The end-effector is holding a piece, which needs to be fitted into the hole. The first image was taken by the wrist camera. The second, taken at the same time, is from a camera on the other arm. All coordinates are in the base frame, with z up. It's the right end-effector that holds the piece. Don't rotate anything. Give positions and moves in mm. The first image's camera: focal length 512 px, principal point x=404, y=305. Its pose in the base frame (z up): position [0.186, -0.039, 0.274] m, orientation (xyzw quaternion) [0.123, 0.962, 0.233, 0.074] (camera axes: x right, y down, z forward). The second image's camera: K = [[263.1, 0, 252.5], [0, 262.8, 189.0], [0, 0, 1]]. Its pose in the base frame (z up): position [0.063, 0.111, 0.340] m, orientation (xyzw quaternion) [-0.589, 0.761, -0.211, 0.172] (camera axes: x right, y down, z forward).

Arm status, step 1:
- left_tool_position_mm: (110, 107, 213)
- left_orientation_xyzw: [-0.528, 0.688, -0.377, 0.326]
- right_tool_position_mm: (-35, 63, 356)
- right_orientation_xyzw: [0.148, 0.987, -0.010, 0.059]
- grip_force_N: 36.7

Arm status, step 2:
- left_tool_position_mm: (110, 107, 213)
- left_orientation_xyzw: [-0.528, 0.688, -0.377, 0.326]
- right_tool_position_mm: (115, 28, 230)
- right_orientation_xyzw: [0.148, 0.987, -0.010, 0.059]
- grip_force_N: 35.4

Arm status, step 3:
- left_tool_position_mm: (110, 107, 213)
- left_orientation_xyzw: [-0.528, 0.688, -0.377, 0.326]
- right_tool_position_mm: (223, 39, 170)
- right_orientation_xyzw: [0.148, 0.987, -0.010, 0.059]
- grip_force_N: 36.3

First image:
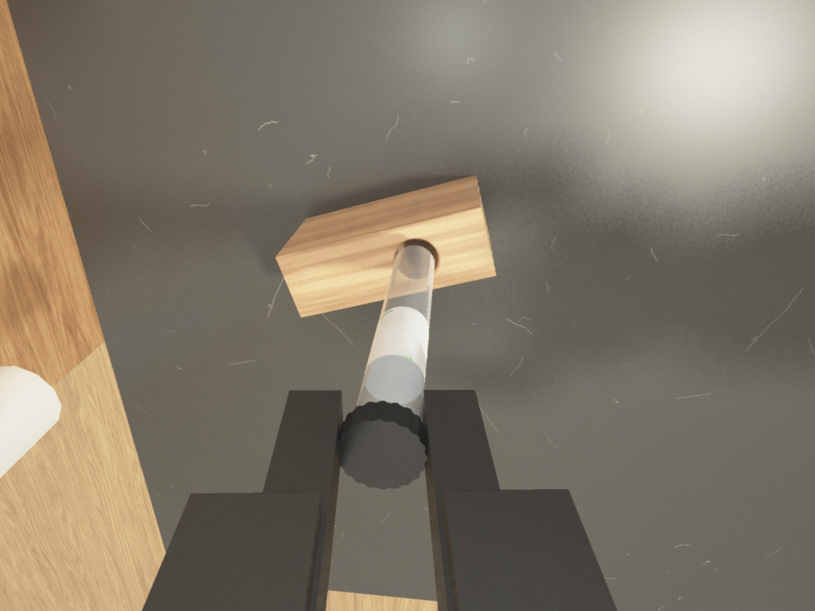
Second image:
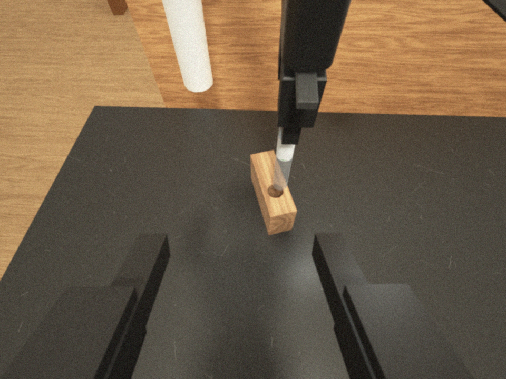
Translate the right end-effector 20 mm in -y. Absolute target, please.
(223, 19, 170)
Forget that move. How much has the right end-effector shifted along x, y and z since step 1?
(258, -24, -186)
